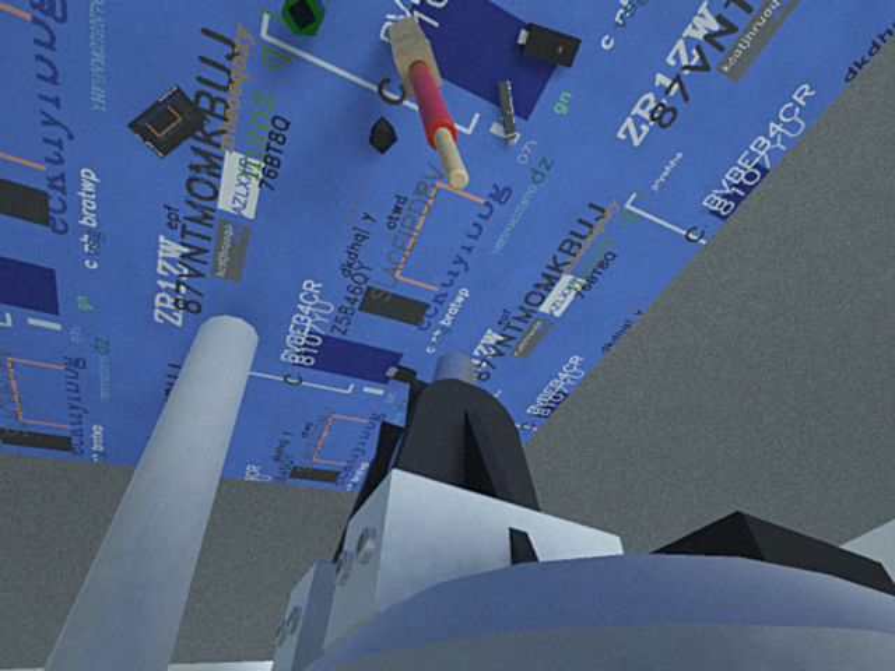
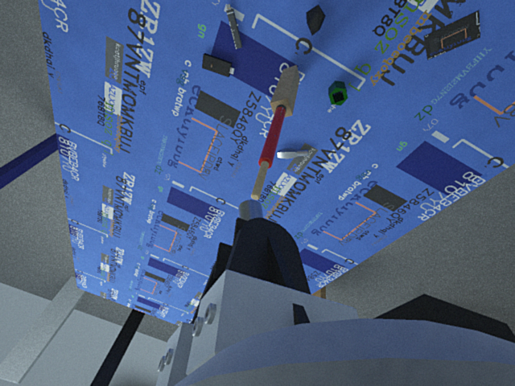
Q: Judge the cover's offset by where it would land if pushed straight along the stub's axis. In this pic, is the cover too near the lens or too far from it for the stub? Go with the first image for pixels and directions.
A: Too far

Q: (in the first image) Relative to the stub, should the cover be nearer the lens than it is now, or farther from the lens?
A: Nearer

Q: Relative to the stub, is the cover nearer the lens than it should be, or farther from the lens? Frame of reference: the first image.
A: Farther

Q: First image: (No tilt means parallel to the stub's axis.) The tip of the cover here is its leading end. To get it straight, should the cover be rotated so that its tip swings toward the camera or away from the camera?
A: Toward the camera

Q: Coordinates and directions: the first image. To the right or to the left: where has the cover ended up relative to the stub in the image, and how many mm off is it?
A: To the left, 13 mm

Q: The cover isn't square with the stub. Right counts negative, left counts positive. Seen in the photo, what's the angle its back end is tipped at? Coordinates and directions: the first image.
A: 15.2°
